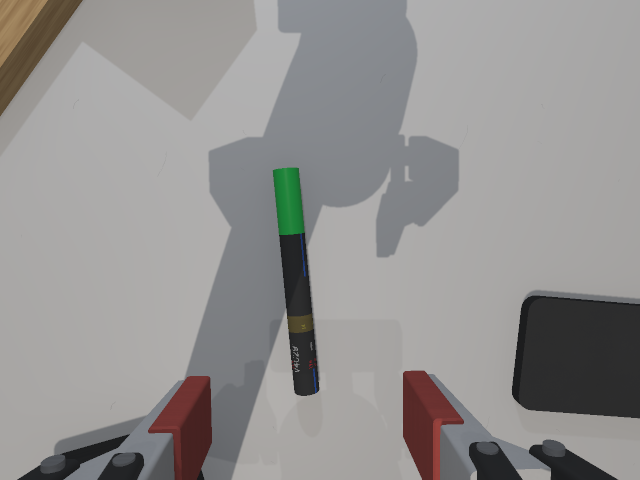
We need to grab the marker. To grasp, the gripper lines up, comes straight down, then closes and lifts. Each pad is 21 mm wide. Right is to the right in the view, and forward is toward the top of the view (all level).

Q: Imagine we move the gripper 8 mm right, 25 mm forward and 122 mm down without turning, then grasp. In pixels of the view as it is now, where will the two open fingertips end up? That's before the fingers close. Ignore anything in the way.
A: (266, 282) and (370, 280)

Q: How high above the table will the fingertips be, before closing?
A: 6 mm

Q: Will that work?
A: Yes
